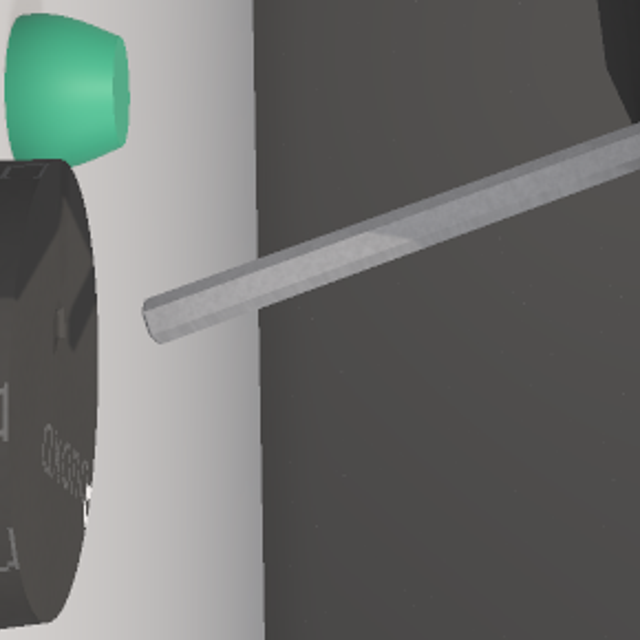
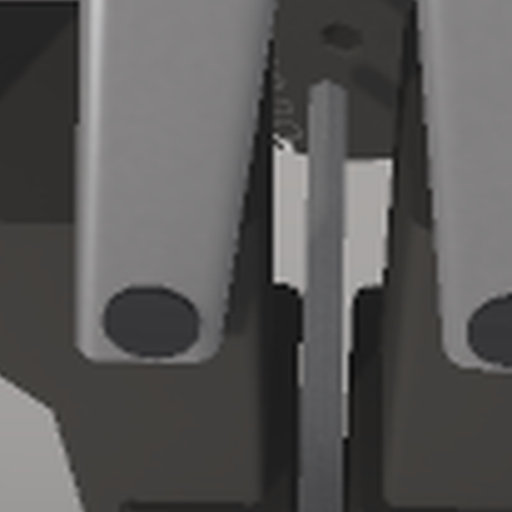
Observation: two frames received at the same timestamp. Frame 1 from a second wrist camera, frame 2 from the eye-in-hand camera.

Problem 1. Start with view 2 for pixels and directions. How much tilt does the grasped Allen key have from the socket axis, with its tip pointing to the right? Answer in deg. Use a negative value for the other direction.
-9

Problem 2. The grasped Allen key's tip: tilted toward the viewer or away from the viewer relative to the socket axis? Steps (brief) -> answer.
If it were straight, the grasped Allen key would be seen about 55° from end-on
It's seen about 39° from end-on
Its tail end leans 55 - 39 = 16° toward the viewer, so its tip points away from the viewer
=> Away
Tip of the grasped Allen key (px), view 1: (150, 323)
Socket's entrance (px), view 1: (59, 329)
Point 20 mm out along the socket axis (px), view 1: (340, 310)
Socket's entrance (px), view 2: (342, 40)
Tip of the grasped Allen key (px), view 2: (327, 95)
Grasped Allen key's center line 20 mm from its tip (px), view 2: (324, 254)
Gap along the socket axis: 6.2 mm
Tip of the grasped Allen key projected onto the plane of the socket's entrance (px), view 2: (342, 39)
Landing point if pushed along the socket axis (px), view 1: (59, 329)
